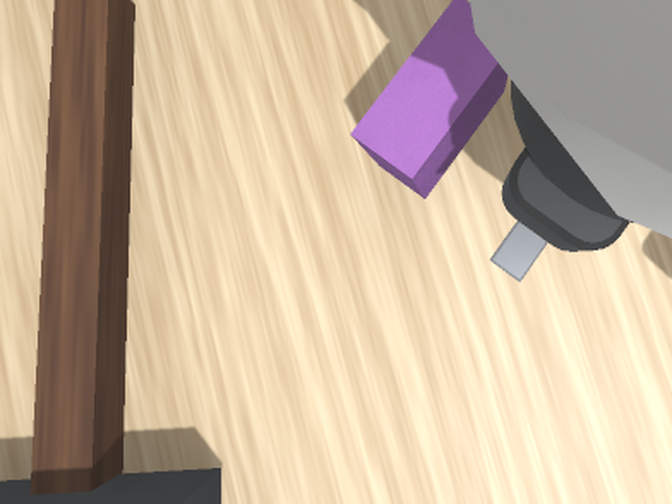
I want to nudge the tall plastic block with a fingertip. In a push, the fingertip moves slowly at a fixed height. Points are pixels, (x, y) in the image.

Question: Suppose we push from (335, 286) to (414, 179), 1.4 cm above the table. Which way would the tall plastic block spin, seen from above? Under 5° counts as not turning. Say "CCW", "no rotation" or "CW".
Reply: no rotation
